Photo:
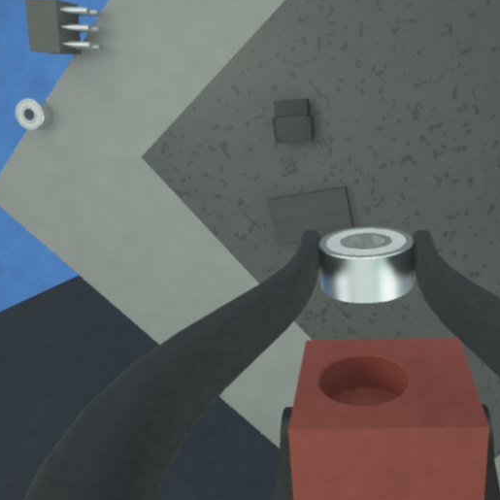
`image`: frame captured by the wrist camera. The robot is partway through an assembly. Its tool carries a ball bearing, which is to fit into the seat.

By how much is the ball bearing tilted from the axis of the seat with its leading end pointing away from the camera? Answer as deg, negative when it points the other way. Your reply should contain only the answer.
0
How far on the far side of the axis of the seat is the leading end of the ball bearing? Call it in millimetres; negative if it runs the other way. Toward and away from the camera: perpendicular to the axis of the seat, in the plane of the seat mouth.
-1
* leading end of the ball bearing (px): x=367, y=282
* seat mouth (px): x=364, y=377
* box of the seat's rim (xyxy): [319, 354, 408, 404]
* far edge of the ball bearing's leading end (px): x=367, y=265
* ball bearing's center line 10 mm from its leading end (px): x=366, y=247
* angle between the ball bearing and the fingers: 90°
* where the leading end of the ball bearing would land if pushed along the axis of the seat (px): x=369, y=380
